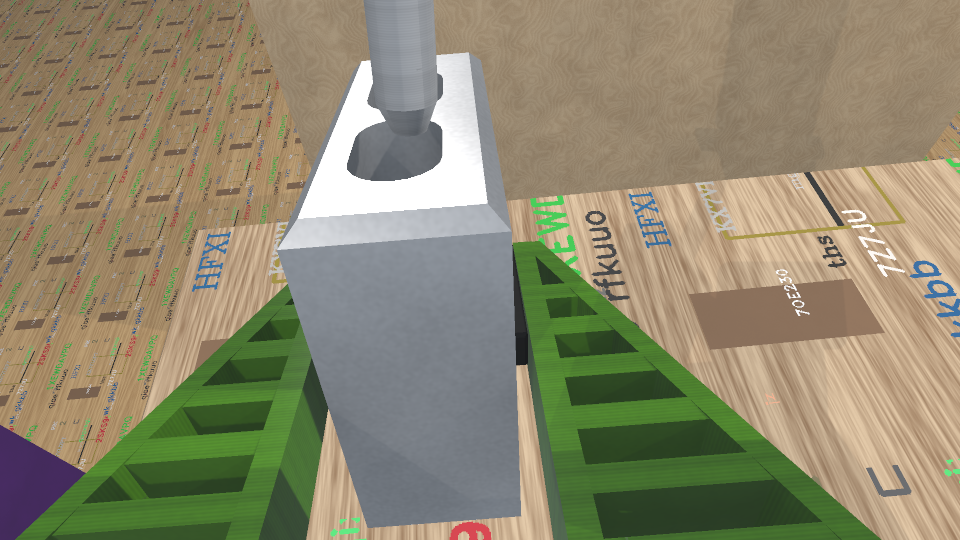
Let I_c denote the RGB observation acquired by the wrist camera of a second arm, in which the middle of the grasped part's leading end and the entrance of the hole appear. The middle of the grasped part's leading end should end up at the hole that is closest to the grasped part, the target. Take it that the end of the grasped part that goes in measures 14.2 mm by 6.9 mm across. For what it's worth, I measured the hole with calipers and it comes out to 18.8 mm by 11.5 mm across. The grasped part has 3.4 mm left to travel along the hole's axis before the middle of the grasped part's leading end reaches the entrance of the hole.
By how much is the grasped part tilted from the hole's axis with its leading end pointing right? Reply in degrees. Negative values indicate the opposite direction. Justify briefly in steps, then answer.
Leading end at [410, 122]
10 mm back along its center line: [403, 34]
If it were straight, that would be at [398, 35]
The difference has a component of 5.0 px right
At about 9.13 px/mm, that's 5.0 / 9.13 = 0.5 mm
Its rear end leans asin(0.5 / 10) = 3° that way, so its leading end points left
Final answer: -3
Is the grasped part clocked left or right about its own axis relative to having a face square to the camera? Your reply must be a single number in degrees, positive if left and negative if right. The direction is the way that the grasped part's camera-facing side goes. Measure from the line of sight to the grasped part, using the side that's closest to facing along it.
4
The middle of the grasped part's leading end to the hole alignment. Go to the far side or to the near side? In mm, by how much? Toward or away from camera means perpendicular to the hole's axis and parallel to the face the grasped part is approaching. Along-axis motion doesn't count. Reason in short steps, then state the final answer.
Leading end at [410, 122], hole at [396, 146]
Gap along the axis ≈ 3.4 mm
Pushed straight in, it lands at [414, 148]
Its miss has a component of 4.1 px to the near side
Scale that way ≈ 3.26 px/mm
Offset = 4.1 / 3.26 = 1.3 mm
Final answer: Far side, 1.3 mm
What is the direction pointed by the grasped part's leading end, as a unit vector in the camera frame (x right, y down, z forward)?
[0.01, 0.81, 0.59]
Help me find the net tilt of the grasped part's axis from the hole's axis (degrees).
3 degrees
